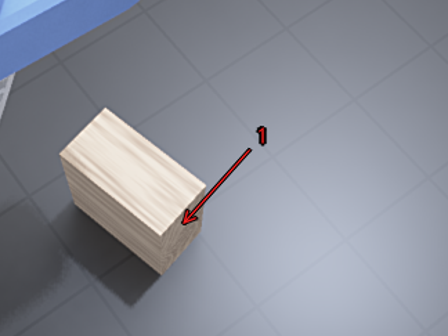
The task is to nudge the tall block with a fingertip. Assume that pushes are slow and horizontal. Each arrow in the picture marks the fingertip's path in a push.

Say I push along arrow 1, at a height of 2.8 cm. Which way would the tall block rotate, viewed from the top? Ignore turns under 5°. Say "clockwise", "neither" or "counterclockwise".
clockwise
